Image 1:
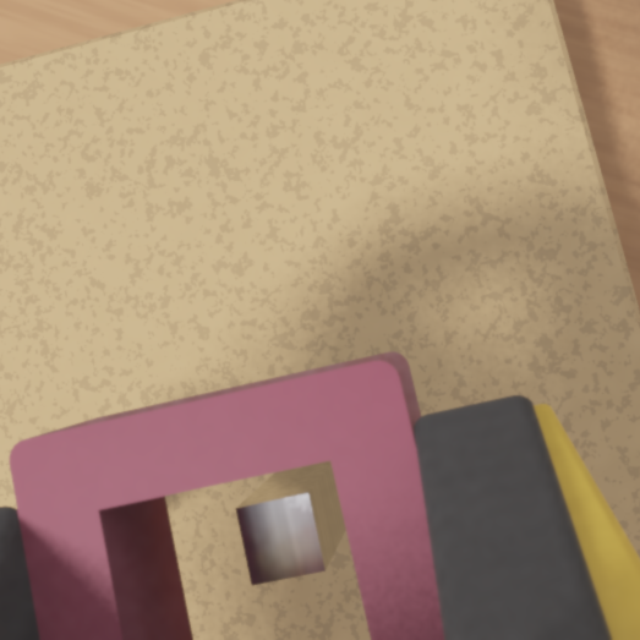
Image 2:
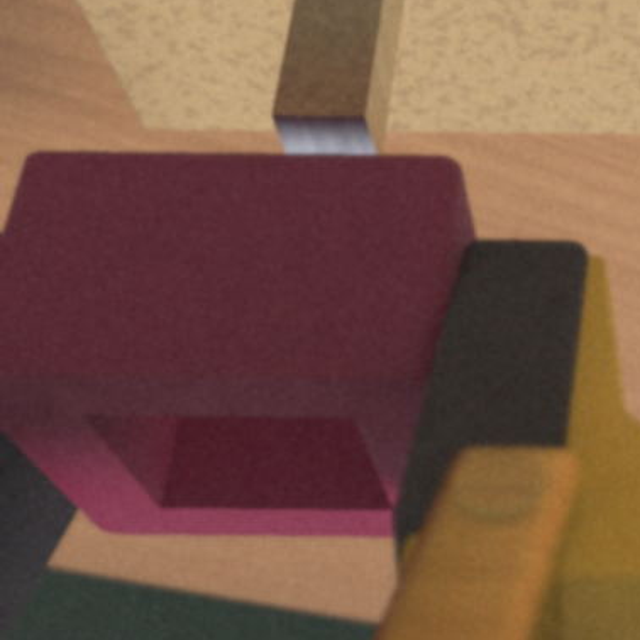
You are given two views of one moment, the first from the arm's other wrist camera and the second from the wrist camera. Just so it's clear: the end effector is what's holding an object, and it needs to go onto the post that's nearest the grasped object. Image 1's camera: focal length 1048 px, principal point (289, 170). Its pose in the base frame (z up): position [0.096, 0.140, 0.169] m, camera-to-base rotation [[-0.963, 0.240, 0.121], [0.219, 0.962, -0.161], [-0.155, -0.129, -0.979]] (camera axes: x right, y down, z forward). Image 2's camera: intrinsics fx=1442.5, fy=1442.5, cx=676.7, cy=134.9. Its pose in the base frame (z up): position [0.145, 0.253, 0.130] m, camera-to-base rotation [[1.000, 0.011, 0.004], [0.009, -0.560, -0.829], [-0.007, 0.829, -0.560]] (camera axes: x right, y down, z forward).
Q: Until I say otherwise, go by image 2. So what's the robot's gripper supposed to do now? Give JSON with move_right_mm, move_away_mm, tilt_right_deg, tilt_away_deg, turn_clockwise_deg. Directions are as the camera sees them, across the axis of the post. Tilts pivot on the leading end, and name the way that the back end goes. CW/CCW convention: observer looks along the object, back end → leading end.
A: {"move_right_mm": 1.5, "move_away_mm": -0.8, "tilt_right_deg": 0, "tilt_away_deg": 0, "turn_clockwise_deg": 0}
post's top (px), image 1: (279, 539)
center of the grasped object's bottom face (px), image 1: (277, 556)
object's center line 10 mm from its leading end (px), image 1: (255, 587)
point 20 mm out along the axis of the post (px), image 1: (236, 595)
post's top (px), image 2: (327, 141)
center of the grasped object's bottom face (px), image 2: (287, 257)
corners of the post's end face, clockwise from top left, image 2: (271, 115), (365, 116), (380, 167), (291, 166)
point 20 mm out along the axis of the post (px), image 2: (287, 374)
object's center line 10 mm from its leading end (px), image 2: (264, 380)
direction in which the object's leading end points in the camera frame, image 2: [0.01, -0.83, 0.56]
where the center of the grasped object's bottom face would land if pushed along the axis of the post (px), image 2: (307, 144)
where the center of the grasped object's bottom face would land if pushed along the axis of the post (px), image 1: (295, 531)
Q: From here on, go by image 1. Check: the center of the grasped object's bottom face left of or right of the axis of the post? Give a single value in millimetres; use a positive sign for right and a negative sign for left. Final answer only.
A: +1.5
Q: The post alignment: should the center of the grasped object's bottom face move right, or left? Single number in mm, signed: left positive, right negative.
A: +1.5
